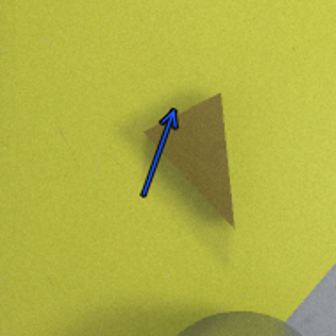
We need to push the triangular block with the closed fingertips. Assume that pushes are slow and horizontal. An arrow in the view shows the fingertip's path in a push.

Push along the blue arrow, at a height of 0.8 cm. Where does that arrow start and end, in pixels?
From [143, 194] to [173, 111]

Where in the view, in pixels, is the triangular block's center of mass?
[199, 153]

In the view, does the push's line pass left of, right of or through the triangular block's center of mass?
Left of it

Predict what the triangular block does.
It slides, and turns clockwise by about 40° (seen from above).
